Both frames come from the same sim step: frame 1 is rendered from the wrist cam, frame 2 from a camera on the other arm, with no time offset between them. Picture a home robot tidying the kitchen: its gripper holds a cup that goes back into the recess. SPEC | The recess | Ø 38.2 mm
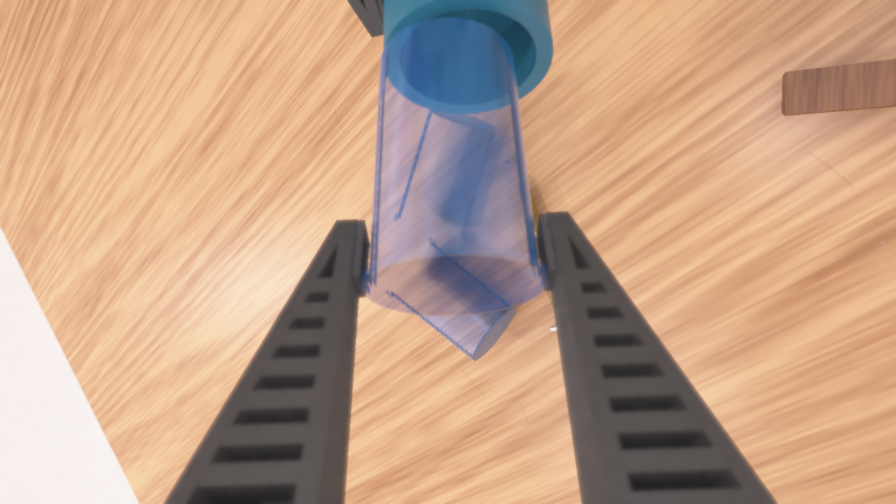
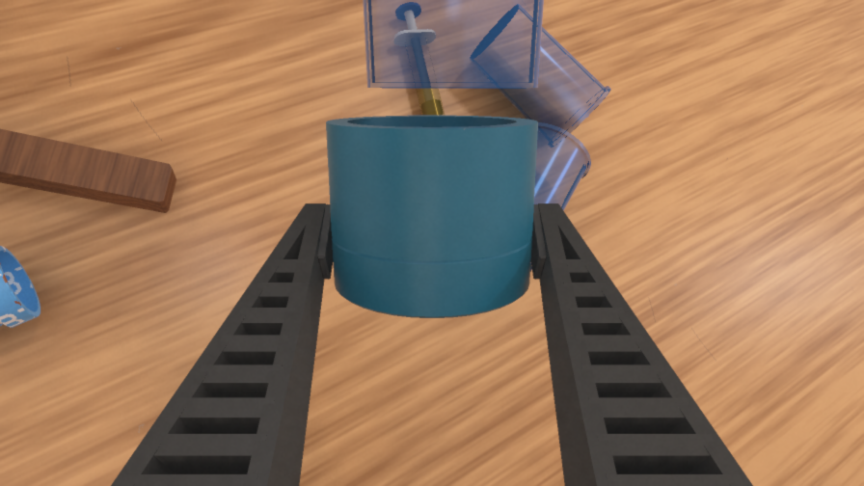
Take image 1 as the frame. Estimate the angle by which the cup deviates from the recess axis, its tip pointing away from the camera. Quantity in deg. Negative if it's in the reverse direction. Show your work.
If it were straight, the cup would be seen about 49° from end-on
It's seen about 49° from end-on
Its back end leans 49 - 49 = 0°
Final answer: 0
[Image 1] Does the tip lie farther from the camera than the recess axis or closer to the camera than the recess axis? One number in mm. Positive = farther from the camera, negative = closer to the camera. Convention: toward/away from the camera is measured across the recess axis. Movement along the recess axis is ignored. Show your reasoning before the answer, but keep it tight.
Image 1: tip at [446, 68], recess at [468, 62]
Image 2: tip at [451, 87], recess at [431, 120]
Let g be the gap along the axis, d the offset away from image 1's camera, and s the offset to the right in image 1
s ≈ -5.9 mm
In image 1 it looks 1.2 mm out along the axis: 0.75 g + 0.66 d + 0.02 s = 1.2
In image 2 it looks 6.8 mm out along the axis: 1.0 g + 0.06 d + 0.01 s = 6.8
Solving: g = 7.2 mm, d = -6.2 mm
Final answer: -6.2
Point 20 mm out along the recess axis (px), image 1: [471, 121]
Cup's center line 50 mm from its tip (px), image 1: [452, 240]
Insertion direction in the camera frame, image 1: [-0.03, -0.92, 0.39]
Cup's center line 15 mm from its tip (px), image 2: [452, 10]
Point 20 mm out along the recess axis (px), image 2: [431, 26]
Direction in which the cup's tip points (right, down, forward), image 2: [0.00, 0.96, 0.28]
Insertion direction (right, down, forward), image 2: [0.00, 0.96, 0.28]
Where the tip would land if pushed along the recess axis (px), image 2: [451, 123]
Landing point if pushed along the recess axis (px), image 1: [445, 47]
